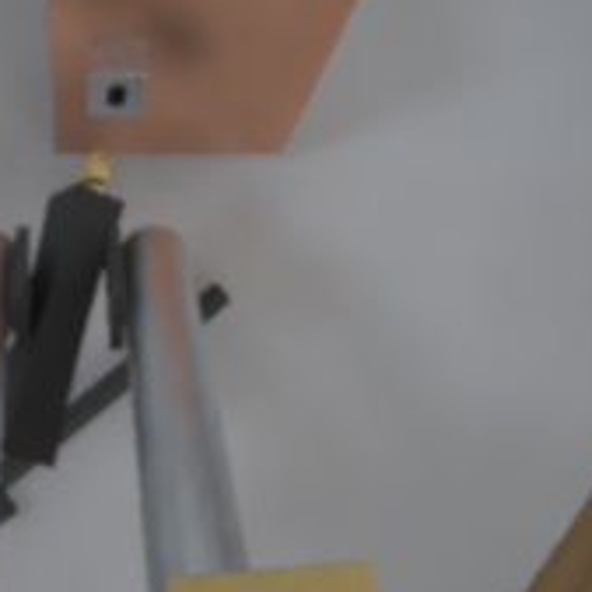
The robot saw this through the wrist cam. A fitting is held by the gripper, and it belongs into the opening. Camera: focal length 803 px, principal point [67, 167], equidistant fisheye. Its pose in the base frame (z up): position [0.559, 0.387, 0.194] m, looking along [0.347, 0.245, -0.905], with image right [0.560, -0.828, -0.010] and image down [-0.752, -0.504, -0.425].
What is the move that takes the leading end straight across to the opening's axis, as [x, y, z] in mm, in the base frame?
[2.2, -3.3, -4.6]
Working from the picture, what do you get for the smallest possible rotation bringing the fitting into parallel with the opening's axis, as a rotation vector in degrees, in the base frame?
[-2, 3, 15]
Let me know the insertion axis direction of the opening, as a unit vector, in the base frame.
[0.83, 0.56, 0.00]
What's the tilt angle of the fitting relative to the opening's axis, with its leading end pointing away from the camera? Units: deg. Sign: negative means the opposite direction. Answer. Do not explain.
-3
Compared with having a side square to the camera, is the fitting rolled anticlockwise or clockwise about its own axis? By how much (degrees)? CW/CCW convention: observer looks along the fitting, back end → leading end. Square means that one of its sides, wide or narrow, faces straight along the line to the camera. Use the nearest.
Unclear from this view: probably between 51° clockwise and 14° clockwise. A closer look or another angle would help.
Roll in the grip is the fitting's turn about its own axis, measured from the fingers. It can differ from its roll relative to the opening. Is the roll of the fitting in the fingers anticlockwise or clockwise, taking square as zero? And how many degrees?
Unclear from this view: probably between 45° clockwise and 8° clockwise. I'd look again from closer, or from another side.
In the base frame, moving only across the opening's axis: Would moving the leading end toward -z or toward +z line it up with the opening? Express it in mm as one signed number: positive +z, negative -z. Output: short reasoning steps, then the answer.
Move to the right ≈ 3.8 mm, along [0.56, -0.83, 0.05]
Move further from the camera ≈ 4.8 mm, along [0.03, -0.04, -1.00]
z: 3.8 × 0.05 + 4.8 × -1.0 = -4.6 mm
Final answer: -4.6
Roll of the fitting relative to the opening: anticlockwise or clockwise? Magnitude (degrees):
Unclear from this view: probably between 47° clockwise and 10° clockwise. I'd look again from closer, or from another side.
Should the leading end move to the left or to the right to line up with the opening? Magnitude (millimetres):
Right, 3.8 mm
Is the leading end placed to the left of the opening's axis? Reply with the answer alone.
Yes
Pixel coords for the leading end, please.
[98, 154]
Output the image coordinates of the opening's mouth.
[116, 96]
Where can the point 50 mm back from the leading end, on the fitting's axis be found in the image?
[26, 412]
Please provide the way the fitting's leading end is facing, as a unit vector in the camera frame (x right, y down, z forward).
[0.26, -0.90, 0.36]
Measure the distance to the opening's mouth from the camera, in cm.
16.4 cm
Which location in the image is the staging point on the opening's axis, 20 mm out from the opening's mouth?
[119, 186]
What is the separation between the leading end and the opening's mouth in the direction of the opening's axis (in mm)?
15.4 mm
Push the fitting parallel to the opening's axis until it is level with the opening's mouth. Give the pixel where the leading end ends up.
[97, 84]
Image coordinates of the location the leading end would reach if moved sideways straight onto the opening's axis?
[118, 164]
